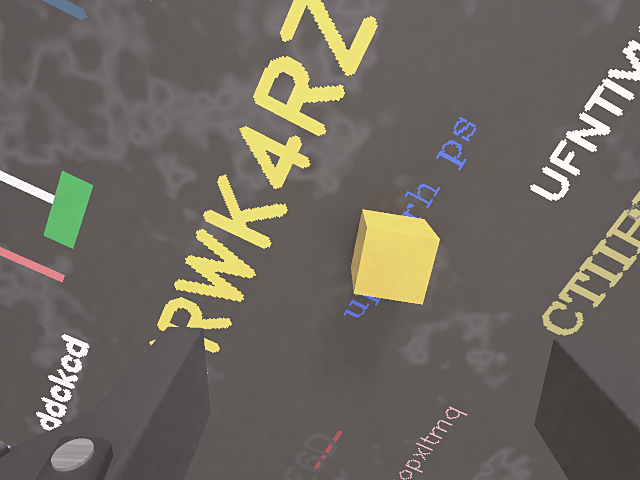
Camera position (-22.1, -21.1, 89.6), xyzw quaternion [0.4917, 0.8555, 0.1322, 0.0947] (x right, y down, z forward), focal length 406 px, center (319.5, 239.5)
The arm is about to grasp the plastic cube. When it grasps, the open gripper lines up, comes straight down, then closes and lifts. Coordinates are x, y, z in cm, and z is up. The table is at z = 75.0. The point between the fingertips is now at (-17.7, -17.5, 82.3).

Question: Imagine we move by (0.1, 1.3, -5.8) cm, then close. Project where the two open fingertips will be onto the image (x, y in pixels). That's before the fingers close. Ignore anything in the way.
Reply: (285, 289) and (489, 295)

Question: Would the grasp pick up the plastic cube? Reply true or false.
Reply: true
